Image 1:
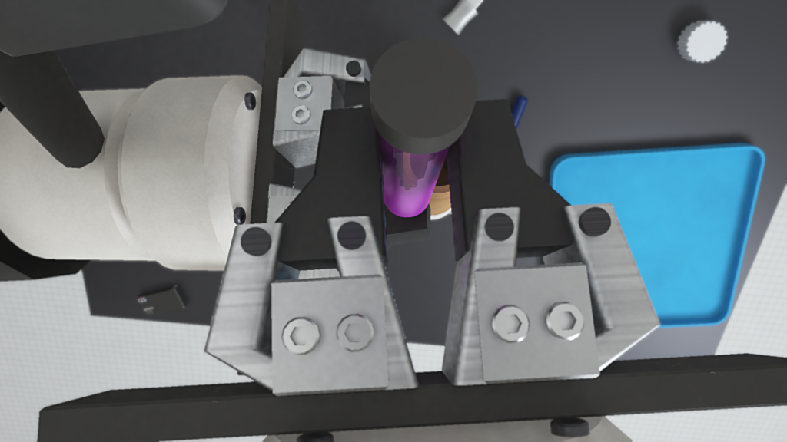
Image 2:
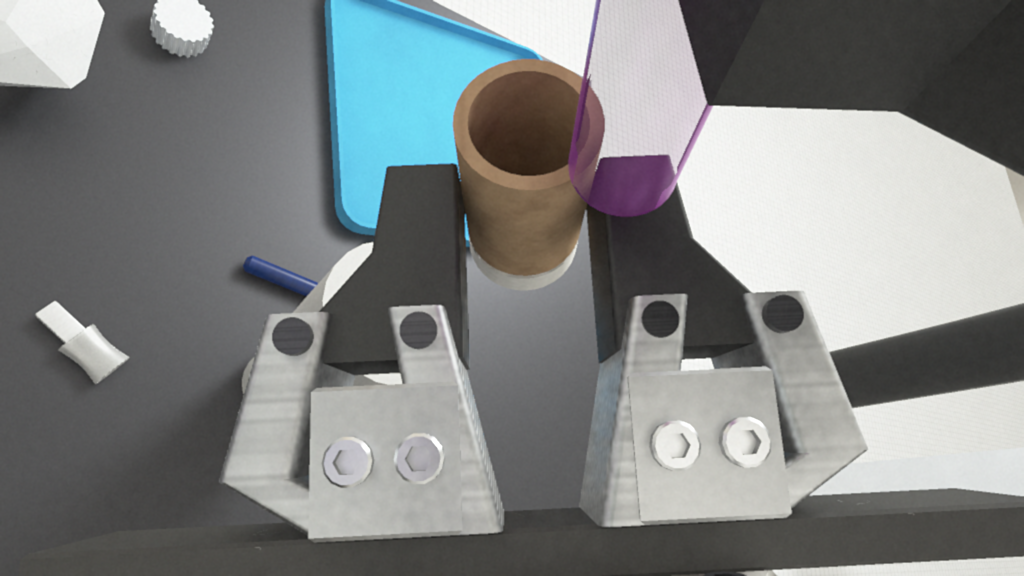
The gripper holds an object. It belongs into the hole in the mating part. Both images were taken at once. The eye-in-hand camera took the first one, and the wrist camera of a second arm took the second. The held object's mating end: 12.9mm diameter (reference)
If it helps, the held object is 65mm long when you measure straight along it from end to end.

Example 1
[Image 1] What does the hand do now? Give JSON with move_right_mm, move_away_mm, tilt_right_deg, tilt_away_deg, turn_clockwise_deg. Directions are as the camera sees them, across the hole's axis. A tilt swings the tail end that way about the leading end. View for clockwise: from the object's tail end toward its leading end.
{"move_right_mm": 7.0, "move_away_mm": 11.5, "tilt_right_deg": -2, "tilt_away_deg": 0, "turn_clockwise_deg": 0}
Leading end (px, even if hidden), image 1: (406, 194)
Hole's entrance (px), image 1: (437, 159)
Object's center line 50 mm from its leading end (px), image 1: (417, 125)
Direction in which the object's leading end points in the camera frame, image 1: [-0.01, 0.19, 0.98]
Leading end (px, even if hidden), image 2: (621, 172)
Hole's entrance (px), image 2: (528, 121)
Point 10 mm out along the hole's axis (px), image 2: (531, 70)
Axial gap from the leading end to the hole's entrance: 1.3 mm
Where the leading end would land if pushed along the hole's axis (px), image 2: (619, 177)
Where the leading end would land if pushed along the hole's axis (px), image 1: (406, 195)
